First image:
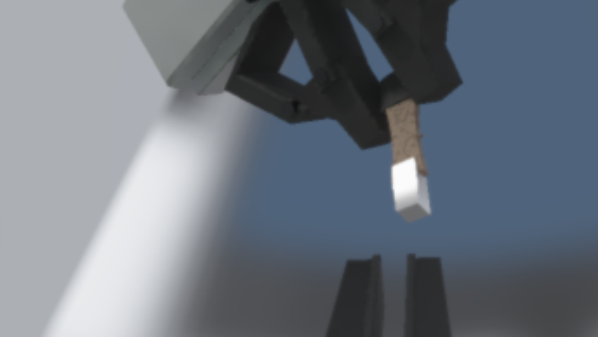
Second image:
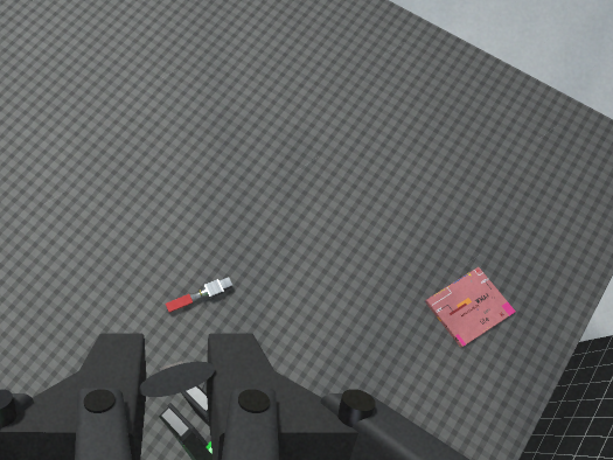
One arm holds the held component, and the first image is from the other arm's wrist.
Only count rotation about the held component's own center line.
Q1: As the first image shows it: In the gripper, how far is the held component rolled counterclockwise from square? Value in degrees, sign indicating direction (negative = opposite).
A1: -17
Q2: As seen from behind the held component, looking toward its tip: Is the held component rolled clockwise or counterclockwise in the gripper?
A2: counterclockwise
